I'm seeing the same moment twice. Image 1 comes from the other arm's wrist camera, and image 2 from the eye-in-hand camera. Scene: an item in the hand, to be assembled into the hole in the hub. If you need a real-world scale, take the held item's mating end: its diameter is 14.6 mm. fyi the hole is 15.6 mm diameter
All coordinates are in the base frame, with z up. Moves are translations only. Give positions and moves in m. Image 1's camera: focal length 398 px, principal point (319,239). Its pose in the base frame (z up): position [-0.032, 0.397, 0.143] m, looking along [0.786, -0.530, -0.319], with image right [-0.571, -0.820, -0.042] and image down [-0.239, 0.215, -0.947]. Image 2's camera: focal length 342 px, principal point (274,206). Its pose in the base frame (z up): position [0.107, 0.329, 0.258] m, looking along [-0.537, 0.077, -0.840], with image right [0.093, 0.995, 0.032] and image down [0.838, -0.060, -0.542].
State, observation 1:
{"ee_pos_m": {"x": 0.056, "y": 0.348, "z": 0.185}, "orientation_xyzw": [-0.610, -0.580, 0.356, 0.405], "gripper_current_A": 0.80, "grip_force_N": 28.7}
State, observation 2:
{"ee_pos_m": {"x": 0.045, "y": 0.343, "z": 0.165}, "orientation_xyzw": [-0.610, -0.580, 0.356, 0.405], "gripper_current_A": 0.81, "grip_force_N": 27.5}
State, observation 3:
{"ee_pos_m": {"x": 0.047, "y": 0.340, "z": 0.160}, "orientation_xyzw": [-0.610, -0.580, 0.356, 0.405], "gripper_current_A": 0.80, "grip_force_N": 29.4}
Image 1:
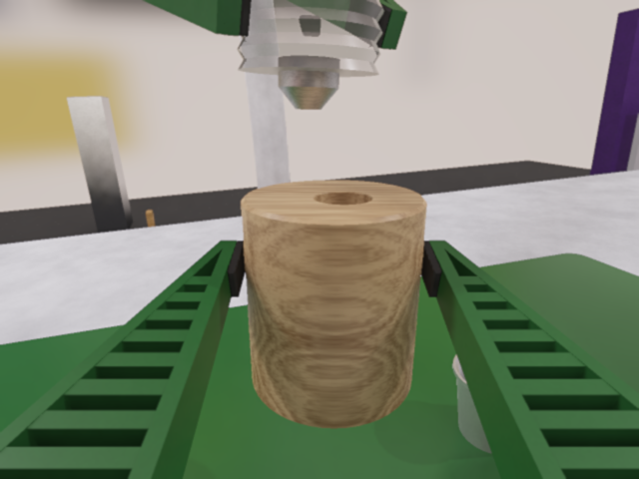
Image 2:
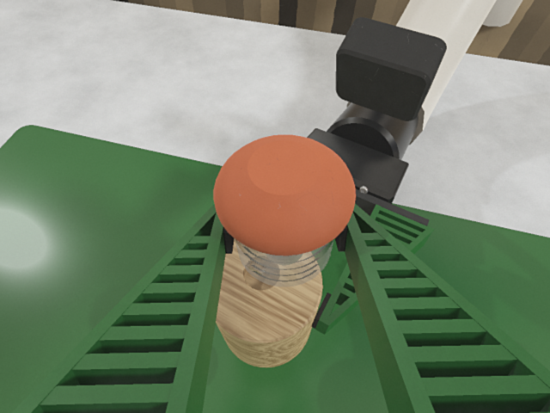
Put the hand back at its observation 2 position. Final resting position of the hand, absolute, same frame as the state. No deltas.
{"x": 0.045, "y": 0.343, "z": 0.165}

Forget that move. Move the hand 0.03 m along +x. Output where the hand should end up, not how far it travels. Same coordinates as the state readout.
{"x": 0.077, "y": 0.340, "z": 0.160}

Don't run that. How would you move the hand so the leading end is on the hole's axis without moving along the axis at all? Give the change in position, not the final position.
{"x": -0.003, "y": -0.009, "z": 0.000}
